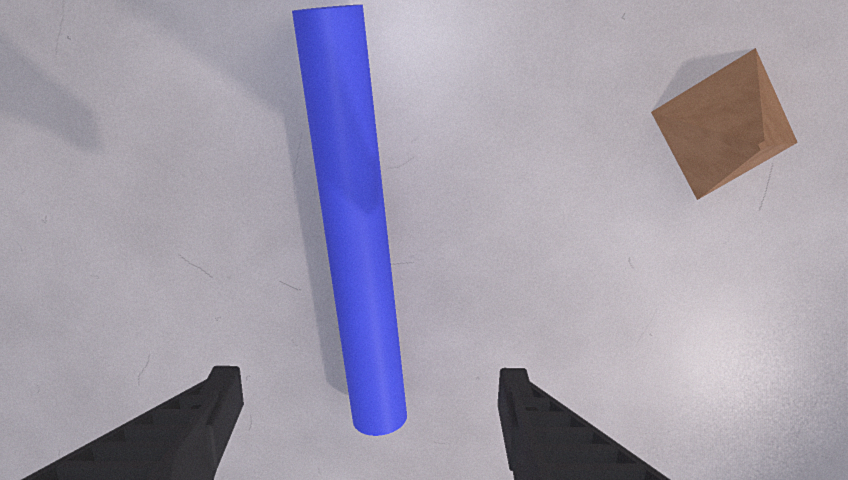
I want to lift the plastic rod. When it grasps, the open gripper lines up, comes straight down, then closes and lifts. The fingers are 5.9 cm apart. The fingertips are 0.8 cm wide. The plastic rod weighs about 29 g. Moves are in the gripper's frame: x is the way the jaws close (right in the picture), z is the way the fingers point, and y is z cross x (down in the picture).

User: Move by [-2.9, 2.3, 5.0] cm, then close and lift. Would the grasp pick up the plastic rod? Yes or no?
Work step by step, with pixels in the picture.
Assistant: Open fingertips: [197, 353] and [383, 355]
Their height above the table: 0.8 cm
Way in: a finger hits the plastic rod at [384, 383].
Answer: No

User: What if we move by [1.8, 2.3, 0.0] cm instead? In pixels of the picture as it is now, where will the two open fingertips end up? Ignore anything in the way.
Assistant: [326, 465] and [567, 466]

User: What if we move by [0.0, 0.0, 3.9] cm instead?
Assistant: [277, 305] and [482, 307]

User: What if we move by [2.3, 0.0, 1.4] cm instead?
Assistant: [348, 352] and [581, 353]

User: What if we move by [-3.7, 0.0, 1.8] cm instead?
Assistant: [116, 343] and [347, 345]

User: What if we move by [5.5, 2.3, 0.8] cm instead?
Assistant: [472, 445] and [701, 446]
